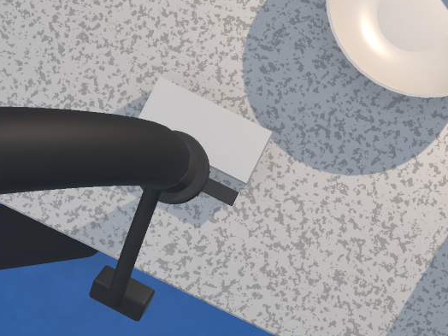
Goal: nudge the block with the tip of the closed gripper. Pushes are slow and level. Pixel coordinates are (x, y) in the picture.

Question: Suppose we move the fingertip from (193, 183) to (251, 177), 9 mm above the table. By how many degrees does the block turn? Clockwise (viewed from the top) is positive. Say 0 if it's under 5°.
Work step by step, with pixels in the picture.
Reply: In the picture, it goes mostly right.
The center of mass is at (204, 131).
The push's line passes below the center of mass.
Pushing right, below the center of mass, turns it counterclockwise.
Answer: -10
